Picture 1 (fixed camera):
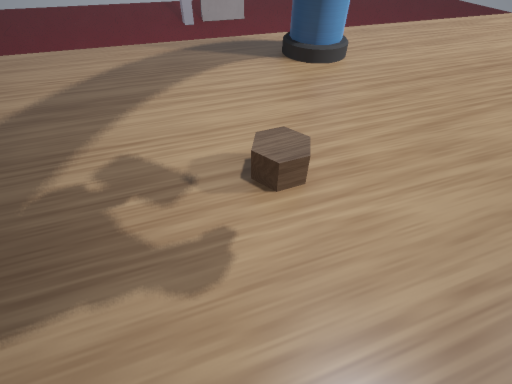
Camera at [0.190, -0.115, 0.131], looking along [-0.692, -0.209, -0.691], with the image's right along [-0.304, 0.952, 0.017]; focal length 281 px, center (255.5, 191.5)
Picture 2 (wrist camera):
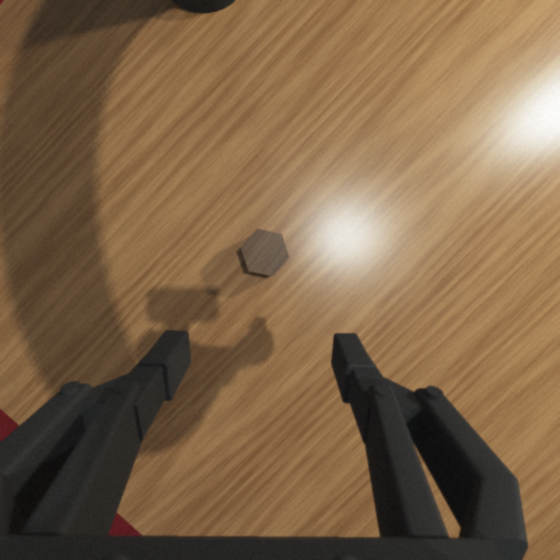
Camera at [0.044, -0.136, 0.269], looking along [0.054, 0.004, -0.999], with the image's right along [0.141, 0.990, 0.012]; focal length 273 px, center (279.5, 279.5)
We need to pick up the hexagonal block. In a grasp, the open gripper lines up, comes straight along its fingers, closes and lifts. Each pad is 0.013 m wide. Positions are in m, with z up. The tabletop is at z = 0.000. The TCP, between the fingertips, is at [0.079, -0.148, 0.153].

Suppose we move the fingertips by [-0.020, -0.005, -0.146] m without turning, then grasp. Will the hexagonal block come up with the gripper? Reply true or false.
false

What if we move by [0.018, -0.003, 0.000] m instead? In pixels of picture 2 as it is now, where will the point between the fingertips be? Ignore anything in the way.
[261, 390]

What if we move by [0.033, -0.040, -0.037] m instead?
[203, 395]

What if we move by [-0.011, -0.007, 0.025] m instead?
[231, 342]

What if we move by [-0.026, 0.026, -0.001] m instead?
[312, 280]

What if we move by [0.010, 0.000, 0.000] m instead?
[264, 370]

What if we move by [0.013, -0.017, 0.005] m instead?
[225, 387]

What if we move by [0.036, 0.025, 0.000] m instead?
[330, 420]
